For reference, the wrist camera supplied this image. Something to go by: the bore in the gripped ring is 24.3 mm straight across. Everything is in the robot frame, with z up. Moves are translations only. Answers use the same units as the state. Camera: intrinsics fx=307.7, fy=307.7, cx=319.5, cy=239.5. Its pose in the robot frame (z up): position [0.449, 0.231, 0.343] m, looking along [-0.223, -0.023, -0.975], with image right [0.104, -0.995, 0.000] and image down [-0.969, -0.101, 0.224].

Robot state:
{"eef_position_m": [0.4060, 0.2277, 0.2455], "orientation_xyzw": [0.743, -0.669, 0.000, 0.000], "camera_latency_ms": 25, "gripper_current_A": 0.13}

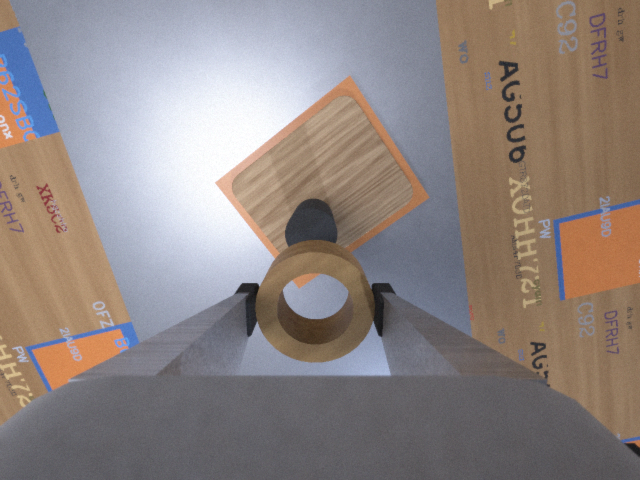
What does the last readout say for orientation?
[0.743, -0.669, 0.000, 0.000]

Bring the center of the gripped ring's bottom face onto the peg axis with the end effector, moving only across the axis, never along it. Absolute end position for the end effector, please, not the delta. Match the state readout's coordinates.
[0.4228, 0.2315, 0.2455]
